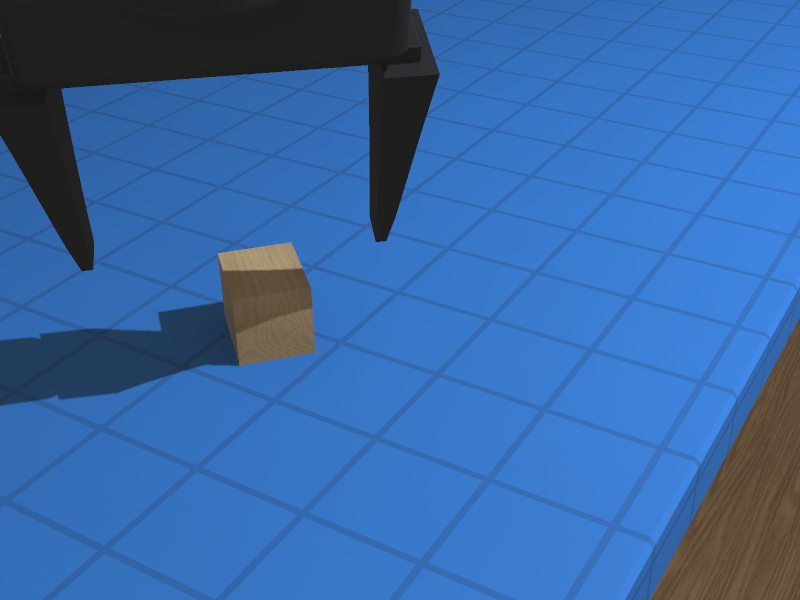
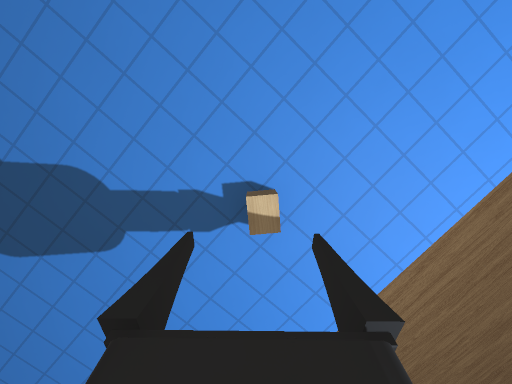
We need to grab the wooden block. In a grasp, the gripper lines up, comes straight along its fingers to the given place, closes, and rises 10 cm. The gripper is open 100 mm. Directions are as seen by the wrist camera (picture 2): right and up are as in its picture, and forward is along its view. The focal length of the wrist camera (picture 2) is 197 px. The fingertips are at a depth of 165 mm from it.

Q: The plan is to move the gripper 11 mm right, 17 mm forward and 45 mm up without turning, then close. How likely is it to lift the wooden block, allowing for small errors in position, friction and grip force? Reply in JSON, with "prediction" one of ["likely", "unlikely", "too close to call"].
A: {"prediction": "too close to call"}
